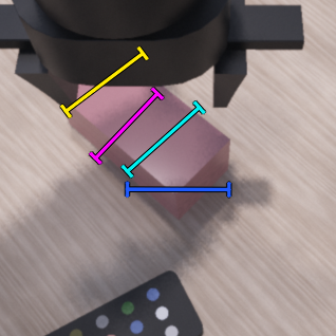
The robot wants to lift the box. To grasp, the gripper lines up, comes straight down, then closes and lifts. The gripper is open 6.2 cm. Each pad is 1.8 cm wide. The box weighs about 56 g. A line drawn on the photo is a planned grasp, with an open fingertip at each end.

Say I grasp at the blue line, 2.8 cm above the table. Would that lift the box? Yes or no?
No
